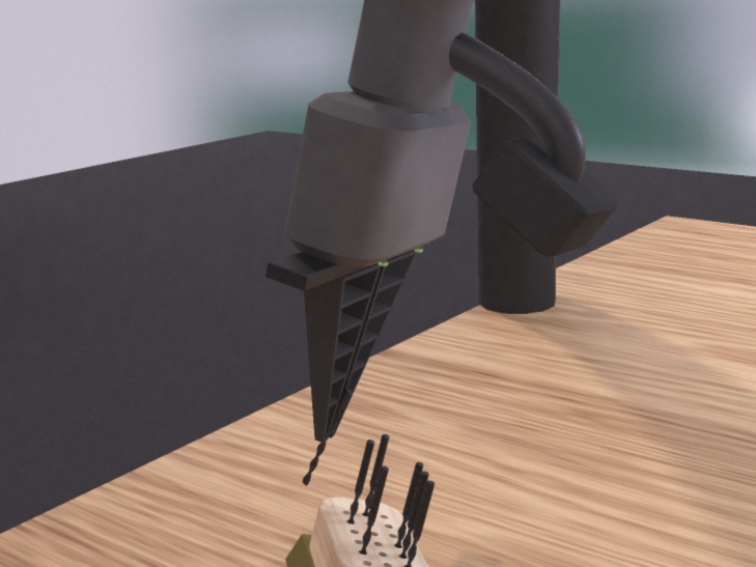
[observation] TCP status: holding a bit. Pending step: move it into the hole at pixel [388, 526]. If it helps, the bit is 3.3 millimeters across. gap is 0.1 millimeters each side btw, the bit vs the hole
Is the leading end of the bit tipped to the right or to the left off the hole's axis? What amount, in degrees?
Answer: left, 10°

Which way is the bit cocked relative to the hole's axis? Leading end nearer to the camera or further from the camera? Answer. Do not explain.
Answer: further

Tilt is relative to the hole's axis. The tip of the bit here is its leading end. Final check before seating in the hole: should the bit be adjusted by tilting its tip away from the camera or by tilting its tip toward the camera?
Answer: It should be adjusted by tilting its tip 5° toward the camera.

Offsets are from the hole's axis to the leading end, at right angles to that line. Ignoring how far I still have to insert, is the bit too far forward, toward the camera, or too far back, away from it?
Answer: It's too far back.

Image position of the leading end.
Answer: (304, 483)

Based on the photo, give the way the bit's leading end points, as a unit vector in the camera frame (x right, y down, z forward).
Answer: [-0.40, 0.87, 0.29]

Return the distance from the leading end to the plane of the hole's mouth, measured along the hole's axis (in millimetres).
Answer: 2.7 mm

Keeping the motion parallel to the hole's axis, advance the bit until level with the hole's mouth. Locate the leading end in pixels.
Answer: (303, 489)
